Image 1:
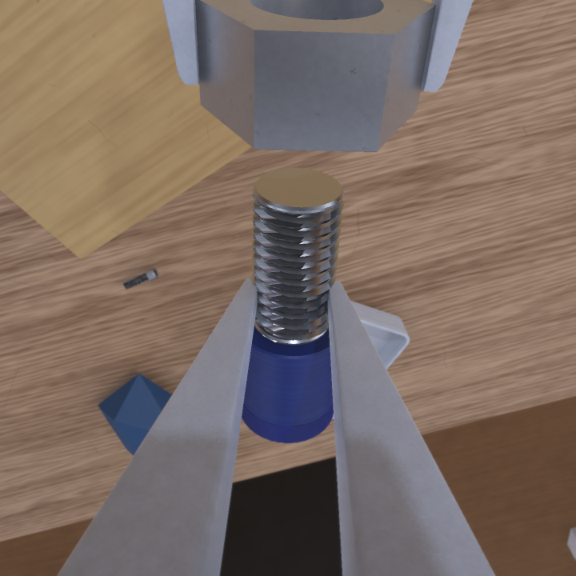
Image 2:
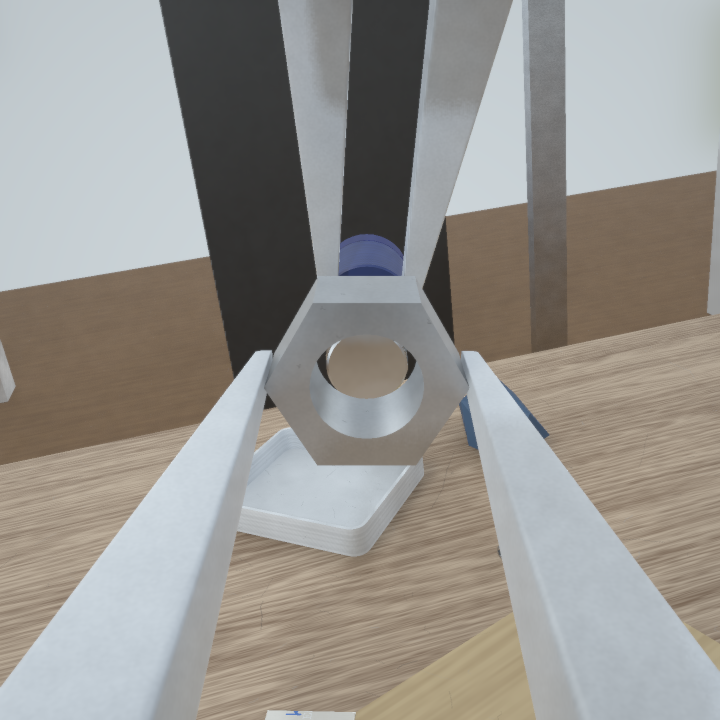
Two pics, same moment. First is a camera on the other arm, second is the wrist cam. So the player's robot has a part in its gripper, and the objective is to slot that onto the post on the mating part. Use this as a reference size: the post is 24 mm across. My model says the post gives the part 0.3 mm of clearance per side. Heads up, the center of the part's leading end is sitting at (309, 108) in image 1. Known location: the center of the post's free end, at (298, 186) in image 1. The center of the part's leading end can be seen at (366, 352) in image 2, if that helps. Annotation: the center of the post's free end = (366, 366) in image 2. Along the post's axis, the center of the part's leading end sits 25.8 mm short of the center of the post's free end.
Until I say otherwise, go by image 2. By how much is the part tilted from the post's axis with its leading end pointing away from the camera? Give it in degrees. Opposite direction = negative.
3
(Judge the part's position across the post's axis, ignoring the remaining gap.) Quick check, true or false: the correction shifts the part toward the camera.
False
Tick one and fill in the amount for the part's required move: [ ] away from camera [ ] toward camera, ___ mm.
Away from camera, 16.3 mm
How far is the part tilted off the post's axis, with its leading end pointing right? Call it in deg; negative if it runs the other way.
0
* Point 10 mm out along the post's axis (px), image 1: (300, 149)
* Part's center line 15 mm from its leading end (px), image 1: (314, 32)
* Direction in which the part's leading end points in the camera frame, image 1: [-0.04, 0.77, 0.63]
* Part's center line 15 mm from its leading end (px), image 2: (366, 377)
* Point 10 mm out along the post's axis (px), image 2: (366, 383)
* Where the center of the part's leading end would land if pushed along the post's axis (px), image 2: (366, 313)
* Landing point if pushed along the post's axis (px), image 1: (302, 218)
